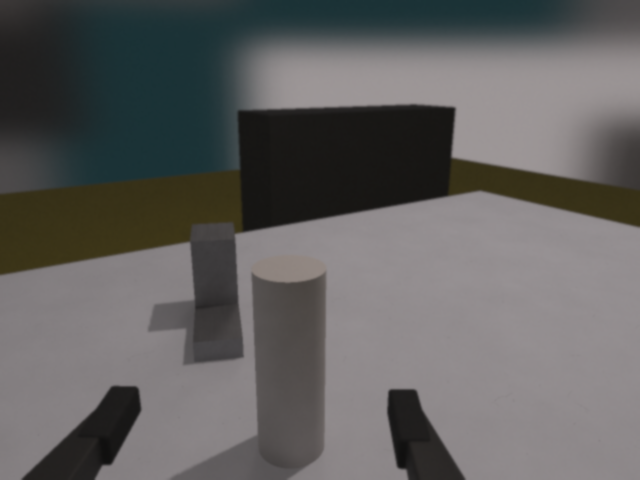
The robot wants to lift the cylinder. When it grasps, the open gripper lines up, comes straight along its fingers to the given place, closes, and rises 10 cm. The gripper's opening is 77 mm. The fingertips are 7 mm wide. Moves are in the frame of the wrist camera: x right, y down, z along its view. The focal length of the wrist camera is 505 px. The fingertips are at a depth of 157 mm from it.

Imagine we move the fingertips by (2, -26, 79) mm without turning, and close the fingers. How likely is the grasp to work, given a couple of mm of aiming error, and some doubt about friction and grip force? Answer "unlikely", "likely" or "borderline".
unlikely

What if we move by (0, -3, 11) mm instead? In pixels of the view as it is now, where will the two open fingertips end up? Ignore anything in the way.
(152, 380) and (382, 383)

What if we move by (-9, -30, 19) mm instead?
(134, 297) and (354, 299)

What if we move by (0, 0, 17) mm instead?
(158, 383) and (380, 385)

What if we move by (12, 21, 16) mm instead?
(192, 445) and (416, 448)

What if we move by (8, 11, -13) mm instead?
(152, 449) and (420, 452)

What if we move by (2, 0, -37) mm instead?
(92, 447) and (414, 451)

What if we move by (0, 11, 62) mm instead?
(191, 378) and (368, 380)
